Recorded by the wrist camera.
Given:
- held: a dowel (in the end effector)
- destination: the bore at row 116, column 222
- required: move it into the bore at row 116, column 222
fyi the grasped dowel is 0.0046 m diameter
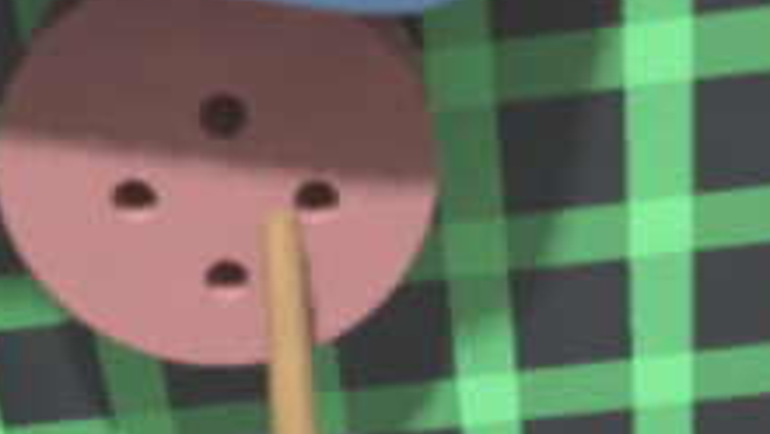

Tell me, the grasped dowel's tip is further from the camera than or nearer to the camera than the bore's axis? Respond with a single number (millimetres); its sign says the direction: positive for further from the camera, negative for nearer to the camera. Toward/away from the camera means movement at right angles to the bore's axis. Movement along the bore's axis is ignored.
+11.7
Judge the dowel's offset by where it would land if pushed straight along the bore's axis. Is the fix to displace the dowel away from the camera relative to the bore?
No
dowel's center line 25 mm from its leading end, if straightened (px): [275, 337]
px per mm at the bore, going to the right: 9.0
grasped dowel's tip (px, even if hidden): [280, 222]
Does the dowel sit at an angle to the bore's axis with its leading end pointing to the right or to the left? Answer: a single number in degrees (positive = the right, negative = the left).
-6
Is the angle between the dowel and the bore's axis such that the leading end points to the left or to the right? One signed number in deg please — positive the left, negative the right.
+6
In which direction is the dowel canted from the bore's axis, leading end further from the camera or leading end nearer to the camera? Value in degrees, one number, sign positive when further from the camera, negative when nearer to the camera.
-17
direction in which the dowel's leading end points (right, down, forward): [-0.07, -0.73, 0.68]
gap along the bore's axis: 1.7 mm
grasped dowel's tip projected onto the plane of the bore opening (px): [280, 215]
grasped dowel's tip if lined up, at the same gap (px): [221, 122]
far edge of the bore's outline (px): [221, 138]
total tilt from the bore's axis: 18 deg
